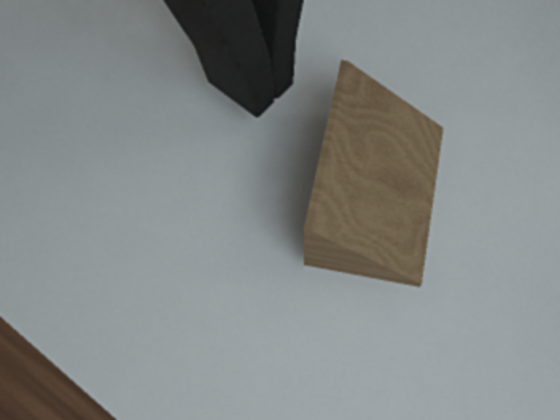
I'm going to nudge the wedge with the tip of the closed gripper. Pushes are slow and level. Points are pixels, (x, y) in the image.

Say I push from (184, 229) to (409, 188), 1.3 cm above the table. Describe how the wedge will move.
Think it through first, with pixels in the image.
In the image, it goes mostly right.
The center of mass is at (363, 178). Projected to the push's height, it's at (364, 174).
The push's line passes below the center of mass.
Pushing right, below the center of mass, turns it counterclockwise.
Answer: It slides, and turns counterclockwise by about 60° (seen from above).
